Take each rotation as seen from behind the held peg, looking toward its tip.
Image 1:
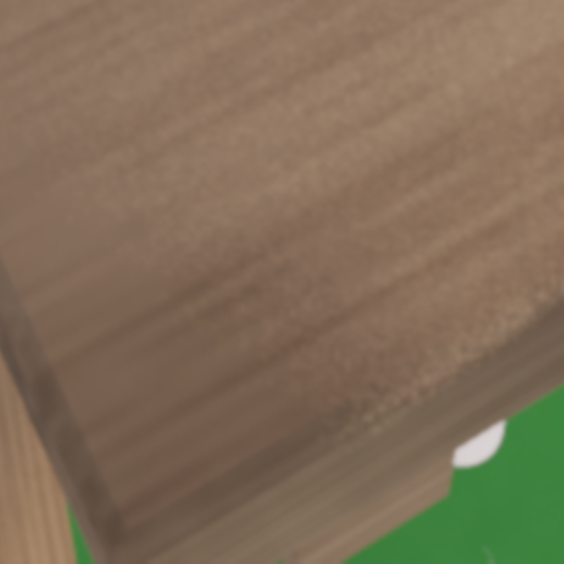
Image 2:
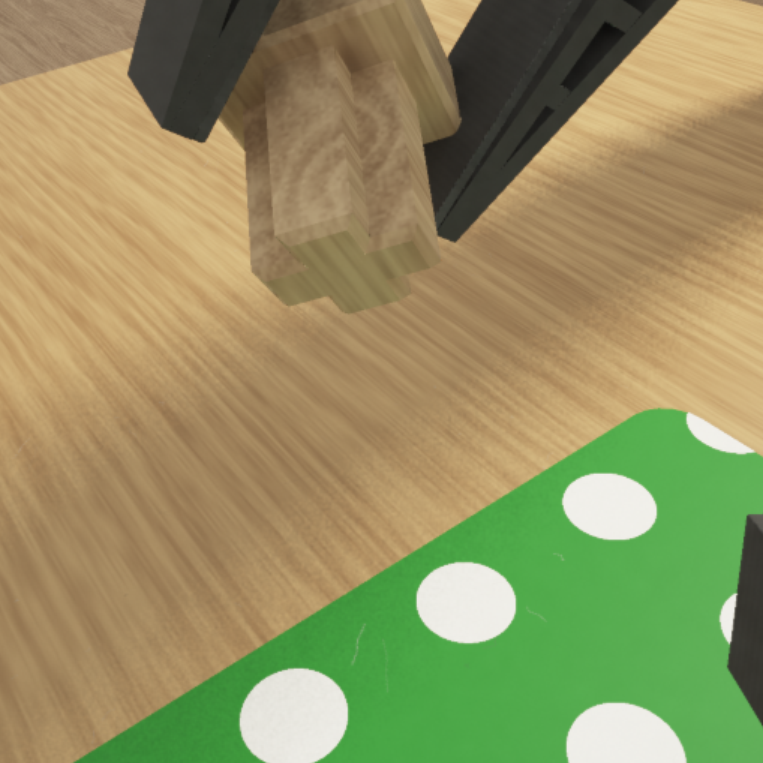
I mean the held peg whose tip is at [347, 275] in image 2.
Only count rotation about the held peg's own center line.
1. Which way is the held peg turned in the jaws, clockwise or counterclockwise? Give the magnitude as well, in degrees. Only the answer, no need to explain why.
counterclockwise, 29°

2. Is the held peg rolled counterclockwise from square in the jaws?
yes
